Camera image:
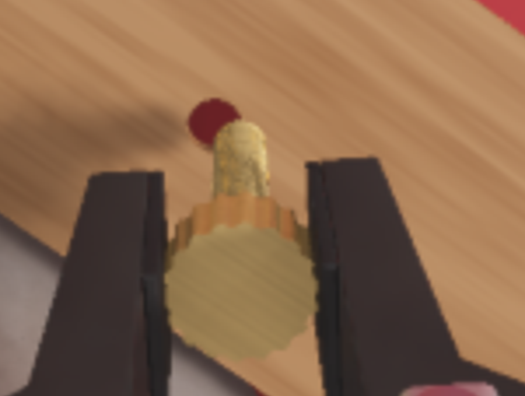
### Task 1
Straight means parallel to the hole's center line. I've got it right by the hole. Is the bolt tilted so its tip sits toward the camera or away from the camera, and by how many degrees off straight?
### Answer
Tip toward the camera, 8°

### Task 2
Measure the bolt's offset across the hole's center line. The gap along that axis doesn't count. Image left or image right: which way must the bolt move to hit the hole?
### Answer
Image left

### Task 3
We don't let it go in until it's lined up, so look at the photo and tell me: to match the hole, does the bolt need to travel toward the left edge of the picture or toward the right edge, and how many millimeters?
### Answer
Toward the left edge, 2.8 mm
